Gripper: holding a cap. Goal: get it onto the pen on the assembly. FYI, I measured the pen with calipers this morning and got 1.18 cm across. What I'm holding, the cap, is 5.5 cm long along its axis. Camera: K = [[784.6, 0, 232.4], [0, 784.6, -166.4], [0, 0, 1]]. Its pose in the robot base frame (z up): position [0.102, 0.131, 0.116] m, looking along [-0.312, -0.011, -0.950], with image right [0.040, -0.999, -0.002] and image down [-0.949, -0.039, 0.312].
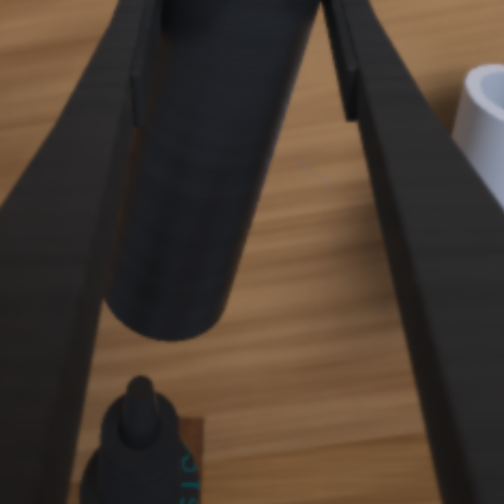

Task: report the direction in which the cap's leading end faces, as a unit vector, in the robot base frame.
[-0.98, 0.19, -0.01]
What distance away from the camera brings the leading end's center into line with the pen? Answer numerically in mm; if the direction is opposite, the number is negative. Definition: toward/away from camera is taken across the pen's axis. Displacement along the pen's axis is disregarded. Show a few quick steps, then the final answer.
Leading end at (164, 281), pen at (140, 388)
Gap along the axis ≈ 23.3 mm
Pushed straight on, it lands at (162, 421)
Its miss has a component of 35.1 px nearer to the camera
Scale that way ≈ 7.69 px/mm
Offset = 35.1 / 7.69 = 4.6 mm
Answer: 4.6
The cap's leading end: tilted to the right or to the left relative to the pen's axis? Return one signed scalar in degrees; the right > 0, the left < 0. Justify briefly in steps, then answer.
Leading end at (164, 281)
30 mm back along its center line: (221, 71)
If it were straight, that would be at (167, 63)
The difference has a component of 53.3 px to the right
At about 9.39 px/mm, that's 53.3 / 9.39 = 5.7 mm
Its tail end leans asin(5.7 / 30) = 11° that way, so its leading end points to the left
Answer: -11
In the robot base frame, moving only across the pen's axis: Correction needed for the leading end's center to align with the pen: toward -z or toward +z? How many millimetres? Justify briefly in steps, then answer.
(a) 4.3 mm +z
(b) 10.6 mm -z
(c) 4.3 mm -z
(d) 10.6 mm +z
Move to the right ≈ -2.9 mm, along [0.00, -1.00, -0.09]
Move further from the camera ≈ 4.6 mm, along [0.00, 0.09, -1.00]
z: -2.9 × -0.09 + 4.6 × -1.0 = -4.3 mm
Answer: c
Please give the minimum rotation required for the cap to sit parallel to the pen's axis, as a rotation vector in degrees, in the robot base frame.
[0, 1, 11]
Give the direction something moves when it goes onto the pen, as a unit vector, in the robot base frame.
[-1.00, 0.00, 0.00]
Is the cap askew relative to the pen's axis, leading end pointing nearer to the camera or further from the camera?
further
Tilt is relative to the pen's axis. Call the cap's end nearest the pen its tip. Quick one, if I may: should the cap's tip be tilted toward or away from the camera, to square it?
Toward
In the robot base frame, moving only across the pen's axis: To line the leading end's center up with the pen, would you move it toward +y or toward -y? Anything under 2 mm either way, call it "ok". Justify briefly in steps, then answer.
Move to the right ≈ -2.9 mm, along [0.00, -1.00, -0.09]
Move further from the camera ≈ 4.6 mm, along [0.00, 0.09, -1.00]
y: -2.9 × -1.0 + 4.6 × 0.09 = 3.3 mm
Answer: +y
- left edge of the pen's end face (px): (126, 388)
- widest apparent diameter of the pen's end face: 28 px
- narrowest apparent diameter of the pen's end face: 25 px
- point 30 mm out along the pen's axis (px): (140, 207)
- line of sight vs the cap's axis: 42°
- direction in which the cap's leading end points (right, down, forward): [-0.23, 0.92, 0.31]
